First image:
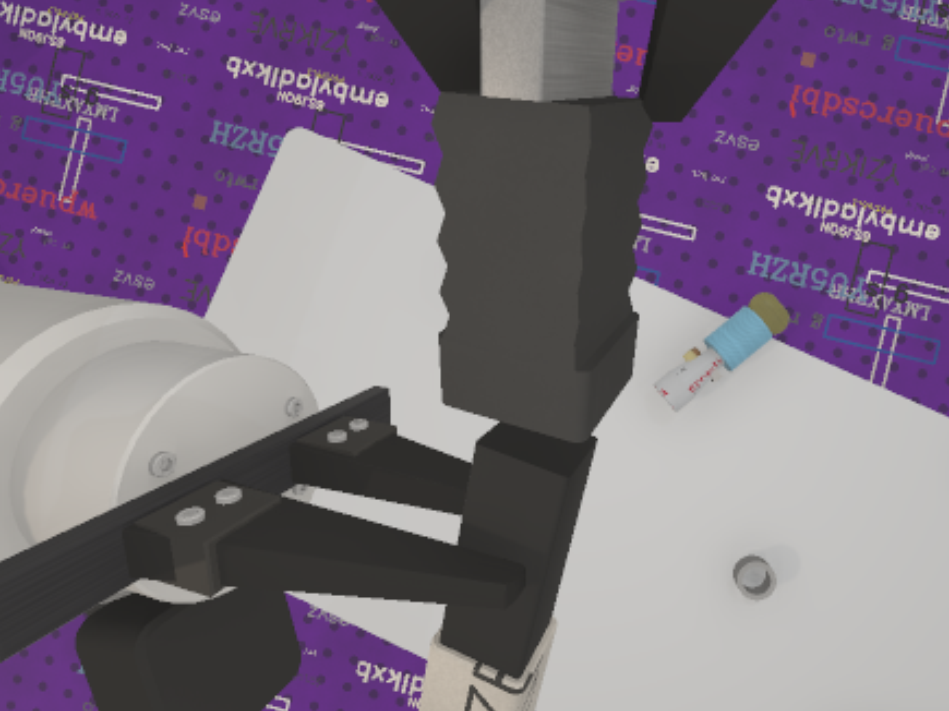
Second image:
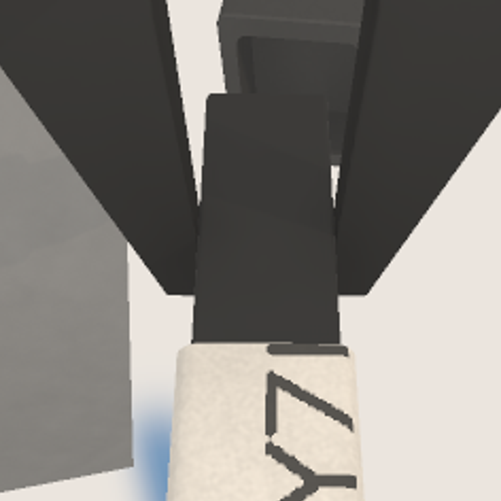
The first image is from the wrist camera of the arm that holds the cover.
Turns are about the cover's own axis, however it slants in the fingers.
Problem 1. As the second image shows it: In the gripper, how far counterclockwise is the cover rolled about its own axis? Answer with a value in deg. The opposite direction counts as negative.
+23
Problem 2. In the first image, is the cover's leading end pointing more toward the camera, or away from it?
away
